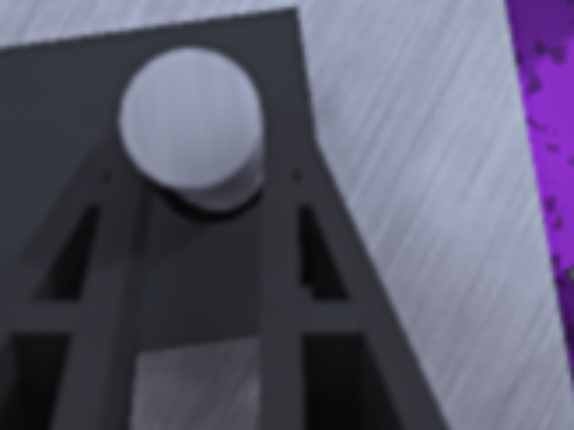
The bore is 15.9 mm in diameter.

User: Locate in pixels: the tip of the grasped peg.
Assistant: (218, 162)

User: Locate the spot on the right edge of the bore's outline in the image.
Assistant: (269, 163)

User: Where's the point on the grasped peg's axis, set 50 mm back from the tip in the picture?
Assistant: (195, 125)

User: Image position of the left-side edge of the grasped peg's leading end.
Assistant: (171, 162)

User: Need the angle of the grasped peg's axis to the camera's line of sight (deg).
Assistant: 5 deg

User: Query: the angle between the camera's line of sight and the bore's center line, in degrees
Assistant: 5 deg

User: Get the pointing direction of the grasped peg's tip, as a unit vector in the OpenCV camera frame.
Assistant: [0.00, 0.19, 0.98]

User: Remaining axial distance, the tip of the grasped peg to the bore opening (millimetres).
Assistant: Unclear when looking along the axis: roughly 0 to 18 mm. A side view would help.

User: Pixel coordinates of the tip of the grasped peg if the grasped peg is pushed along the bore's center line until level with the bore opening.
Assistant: (219, 163)

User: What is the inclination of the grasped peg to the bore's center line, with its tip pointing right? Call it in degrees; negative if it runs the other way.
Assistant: 0

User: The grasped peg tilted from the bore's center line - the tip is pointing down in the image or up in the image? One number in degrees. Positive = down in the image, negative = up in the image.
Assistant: 0

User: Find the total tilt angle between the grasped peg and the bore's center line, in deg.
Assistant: 0 deg
